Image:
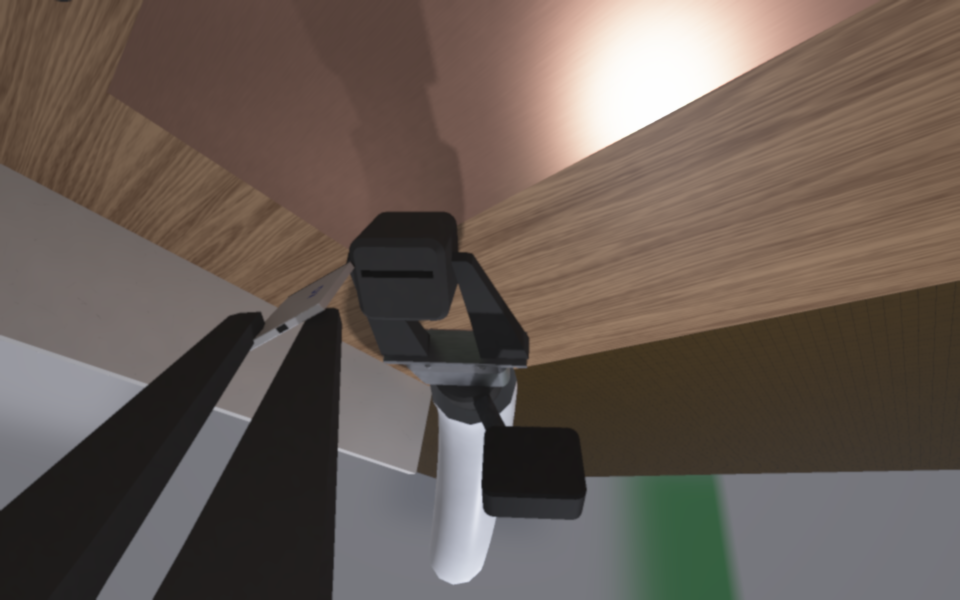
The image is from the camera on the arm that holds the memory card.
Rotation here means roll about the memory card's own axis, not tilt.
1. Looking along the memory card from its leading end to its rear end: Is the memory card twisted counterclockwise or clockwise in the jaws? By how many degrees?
clockwise, 26.6 degrees
